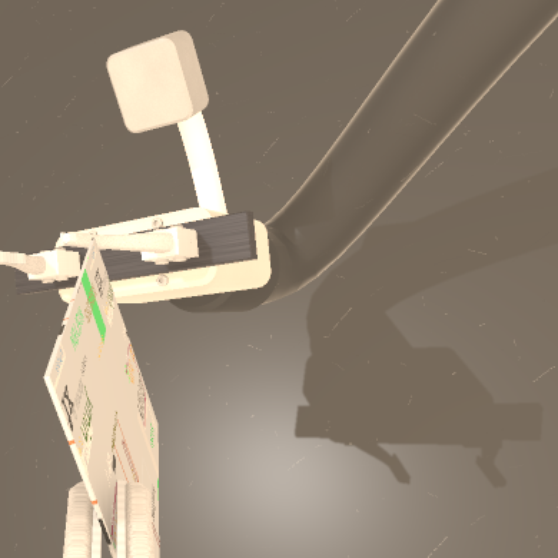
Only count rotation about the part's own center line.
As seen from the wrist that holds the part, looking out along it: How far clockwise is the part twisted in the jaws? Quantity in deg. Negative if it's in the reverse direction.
-19

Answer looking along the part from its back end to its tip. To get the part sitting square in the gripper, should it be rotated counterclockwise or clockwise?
clockwise
